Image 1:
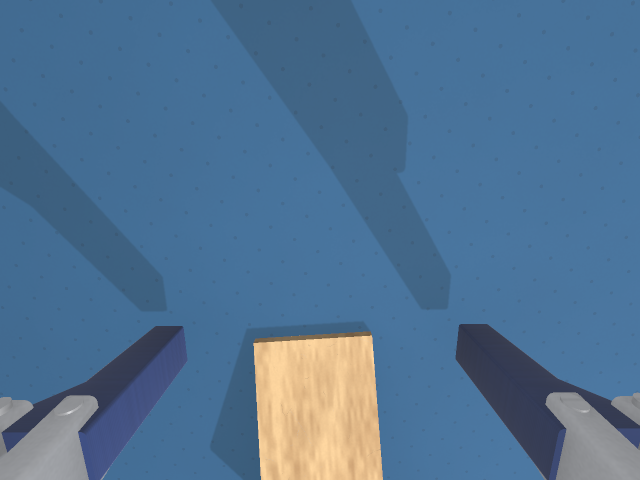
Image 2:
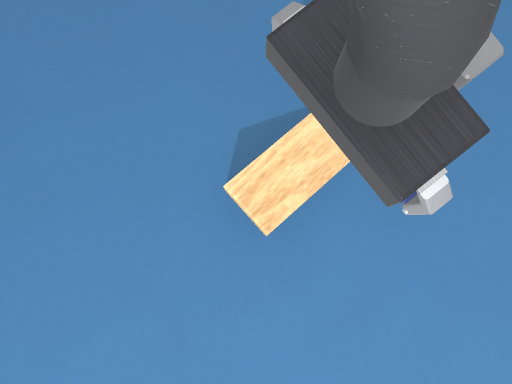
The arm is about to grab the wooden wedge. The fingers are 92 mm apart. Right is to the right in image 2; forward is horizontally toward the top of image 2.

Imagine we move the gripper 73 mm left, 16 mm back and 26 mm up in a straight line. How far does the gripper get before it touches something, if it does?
All the way
